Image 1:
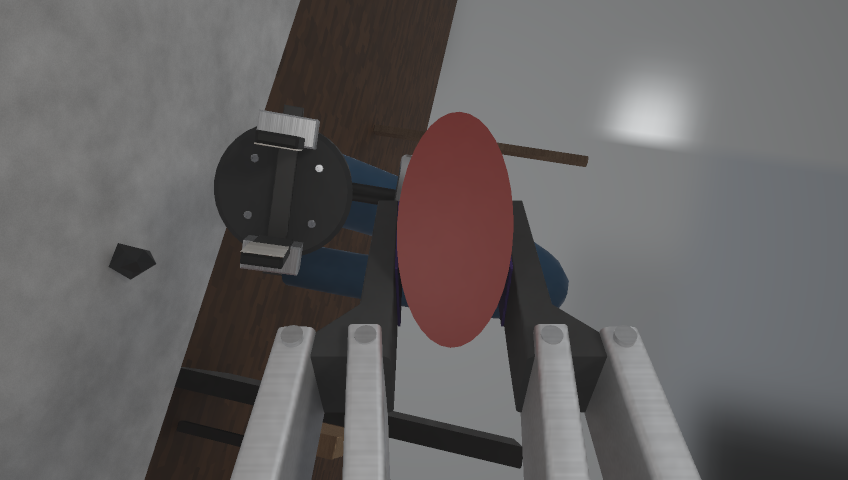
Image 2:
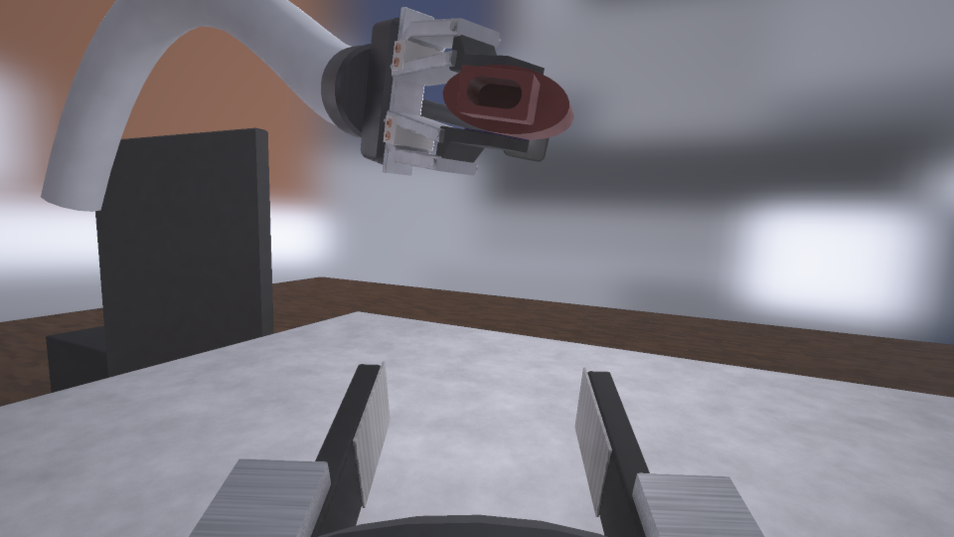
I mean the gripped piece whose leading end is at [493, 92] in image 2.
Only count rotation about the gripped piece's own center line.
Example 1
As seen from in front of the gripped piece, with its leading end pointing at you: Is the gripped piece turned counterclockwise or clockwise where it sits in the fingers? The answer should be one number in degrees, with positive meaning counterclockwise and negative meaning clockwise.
+3

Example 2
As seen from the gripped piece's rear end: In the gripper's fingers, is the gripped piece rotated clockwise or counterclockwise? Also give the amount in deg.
3 deg clockwise

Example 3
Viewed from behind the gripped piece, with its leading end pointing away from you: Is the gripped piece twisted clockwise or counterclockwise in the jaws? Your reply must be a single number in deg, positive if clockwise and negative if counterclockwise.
+3

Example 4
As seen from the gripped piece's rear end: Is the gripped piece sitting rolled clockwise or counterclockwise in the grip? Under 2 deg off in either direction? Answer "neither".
clockwise
